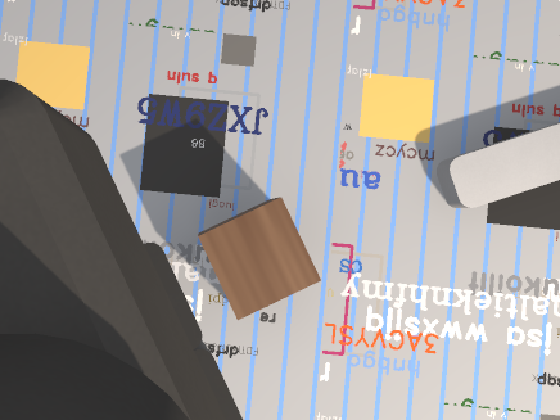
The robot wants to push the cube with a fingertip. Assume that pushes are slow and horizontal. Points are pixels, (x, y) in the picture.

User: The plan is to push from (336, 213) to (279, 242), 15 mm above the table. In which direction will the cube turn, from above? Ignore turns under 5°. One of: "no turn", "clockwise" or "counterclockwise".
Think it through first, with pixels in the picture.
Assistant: In the picture, it goes mostly left.
The center of mass is at (255, 255).
The push's line passes through the center of mass.
Pushing left, through the center of mass, slides it with almost no turn.
Answer: no turn
